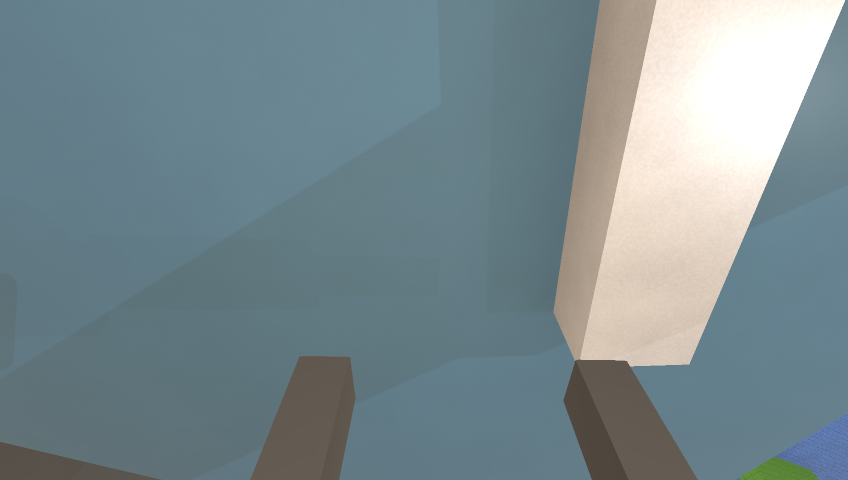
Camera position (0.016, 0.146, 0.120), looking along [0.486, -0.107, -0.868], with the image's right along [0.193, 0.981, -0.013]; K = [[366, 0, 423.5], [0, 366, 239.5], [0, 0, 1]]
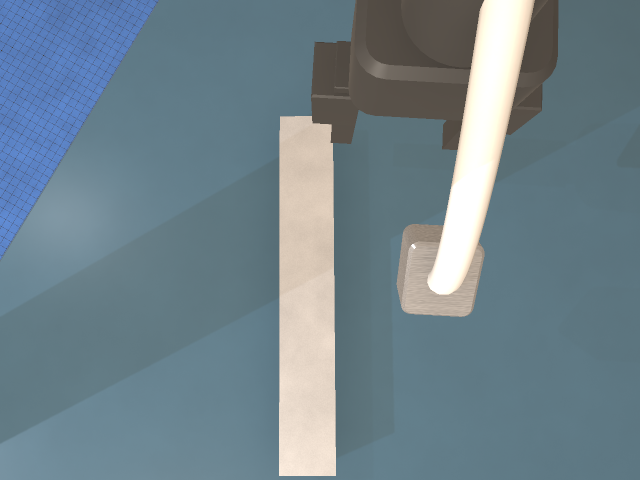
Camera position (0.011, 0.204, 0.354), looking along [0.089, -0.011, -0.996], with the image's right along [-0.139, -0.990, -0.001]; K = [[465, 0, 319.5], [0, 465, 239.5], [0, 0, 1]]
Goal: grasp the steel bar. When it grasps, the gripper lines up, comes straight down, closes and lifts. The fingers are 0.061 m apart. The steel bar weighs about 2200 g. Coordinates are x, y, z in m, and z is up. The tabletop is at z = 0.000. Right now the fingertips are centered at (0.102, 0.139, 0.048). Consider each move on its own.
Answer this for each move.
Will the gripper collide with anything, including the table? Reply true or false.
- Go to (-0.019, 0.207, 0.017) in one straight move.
true
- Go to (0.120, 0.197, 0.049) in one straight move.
false
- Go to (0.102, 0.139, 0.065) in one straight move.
false
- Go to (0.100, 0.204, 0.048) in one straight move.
false
